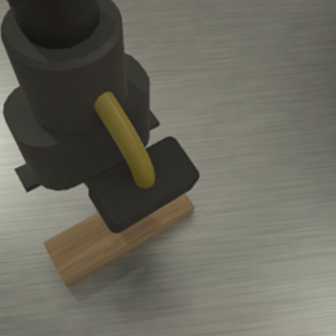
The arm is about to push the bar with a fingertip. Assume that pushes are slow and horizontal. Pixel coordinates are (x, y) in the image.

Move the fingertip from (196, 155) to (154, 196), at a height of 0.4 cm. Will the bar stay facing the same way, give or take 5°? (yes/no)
yes
